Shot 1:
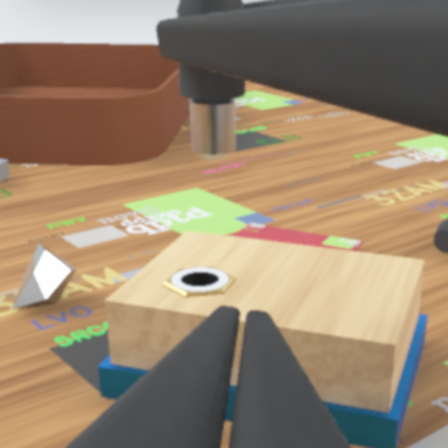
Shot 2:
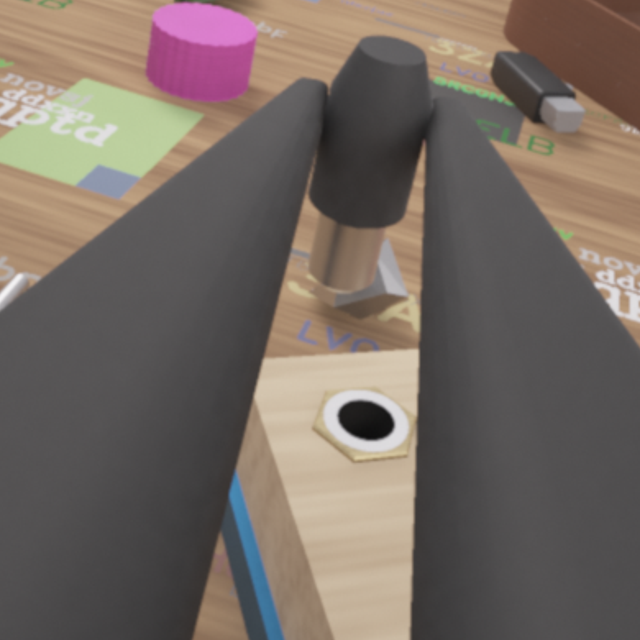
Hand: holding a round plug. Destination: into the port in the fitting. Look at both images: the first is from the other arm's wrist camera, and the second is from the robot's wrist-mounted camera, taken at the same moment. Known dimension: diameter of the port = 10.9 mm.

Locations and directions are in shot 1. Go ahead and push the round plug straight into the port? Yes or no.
No. Move the round plug 4.2 mm to the left and 20.0 mm away from the viewer. Then guide it straight in.
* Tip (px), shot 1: (213, 155)
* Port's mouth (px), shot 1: (199, 279)
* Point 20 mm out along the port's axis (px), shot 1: (197, 210)
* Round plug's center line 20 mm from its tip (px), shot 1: (212, 65)
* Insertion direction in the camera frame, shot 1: [-0.01, 0.90, 0.43]
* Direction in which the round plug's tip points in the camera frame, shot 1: [-0.02, 0.90, 0.44]
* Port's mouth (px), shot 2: (366, 420)
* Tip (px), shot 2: (339, 278)
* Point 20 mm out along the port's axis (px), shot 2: (389, 331)
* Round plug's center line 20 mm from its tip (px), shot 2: (365, 165)
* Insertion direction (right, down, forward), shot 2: [-0.22, 0.89, 0.39]
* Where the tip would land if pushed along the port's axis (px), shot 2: (292, 476)
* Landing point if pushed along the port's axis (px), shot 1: (216, 310)
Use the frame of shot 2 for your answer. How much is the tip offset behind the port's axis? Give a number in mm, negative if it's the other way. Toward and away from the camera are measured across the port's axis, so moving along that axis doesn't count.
-17.8
